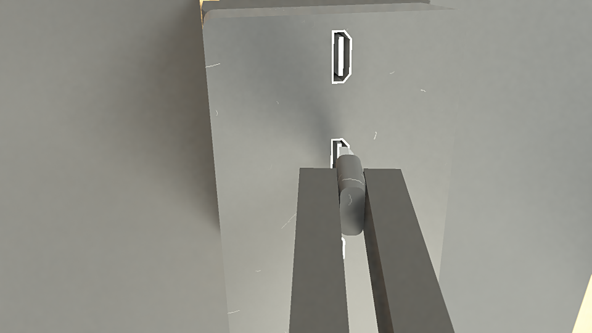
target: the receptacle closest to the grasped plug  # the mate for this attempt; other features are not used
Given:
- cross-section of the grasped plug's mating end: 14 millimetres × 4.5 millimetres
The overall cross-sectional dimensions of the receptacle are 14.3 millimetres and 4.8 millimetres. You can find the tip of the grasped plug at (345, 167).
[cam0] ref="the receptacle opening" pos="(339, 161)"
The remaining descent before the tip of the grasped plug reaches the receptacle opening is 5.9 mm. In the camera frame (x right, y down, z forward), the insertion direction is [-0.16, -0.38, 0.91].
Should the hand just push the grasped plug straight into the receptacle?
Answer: No. Tilt the grasped plug's back end 11 degrees right, pivoting on its tip. Then guide it straight in.
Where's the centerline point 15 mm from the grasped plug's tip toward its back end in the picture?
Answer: (348, 188)
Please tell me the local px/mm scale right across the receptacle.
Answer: 3.1
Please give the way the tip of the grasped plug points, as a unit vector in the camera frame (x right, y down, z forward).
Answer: [0.04, -0.38, 0.92]
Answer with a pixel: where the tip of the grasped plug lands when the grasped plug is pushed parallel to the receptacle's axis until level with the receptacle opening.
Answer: (340, 160)
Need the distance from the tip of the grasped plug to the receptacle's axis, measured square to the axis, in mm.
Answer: 0
